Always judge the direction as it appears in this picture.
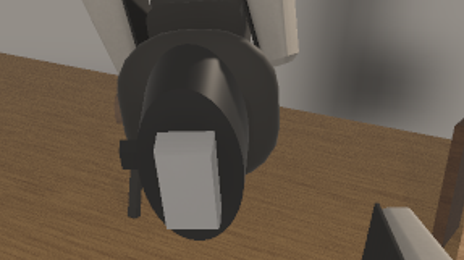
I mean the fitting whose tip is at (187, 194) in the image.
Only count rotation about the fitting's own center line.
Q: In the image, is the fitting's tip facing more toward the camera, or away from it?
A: Toward

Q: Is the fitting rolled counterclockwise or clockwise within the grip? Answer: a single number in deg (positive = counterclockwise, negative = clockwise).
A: -19
